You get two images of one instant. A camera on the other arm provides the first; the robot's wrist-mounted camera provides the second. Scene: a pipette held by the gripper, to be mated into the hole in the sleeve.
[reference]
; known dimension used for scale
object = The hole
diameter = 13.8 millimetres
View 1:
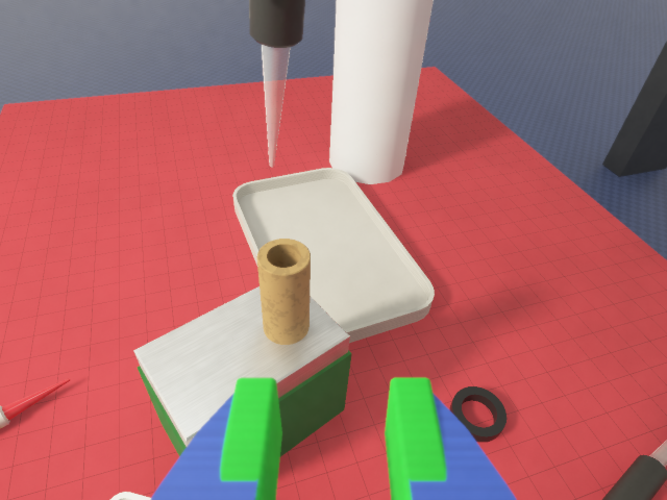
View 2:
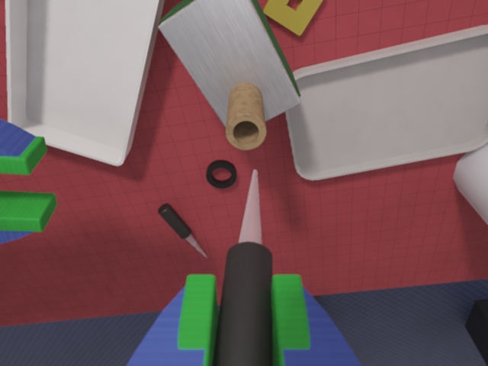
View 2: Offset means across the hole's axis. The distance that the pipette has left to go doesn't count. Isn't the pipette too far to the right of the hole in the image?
Yes
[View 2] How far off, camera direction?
3 mm too close to the camera.
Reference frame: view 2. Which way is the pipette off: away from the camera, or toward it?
toward
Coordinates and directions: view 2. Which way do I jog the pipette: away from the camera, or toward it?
away
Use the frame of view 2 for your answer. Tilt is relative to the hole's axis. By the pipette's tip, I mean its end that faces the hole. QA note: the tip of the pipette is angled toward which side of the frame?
Right
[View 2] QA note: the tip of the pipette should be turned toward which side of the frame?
Left
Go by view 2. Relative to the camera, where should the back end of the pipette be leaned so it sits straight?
Toward the camera
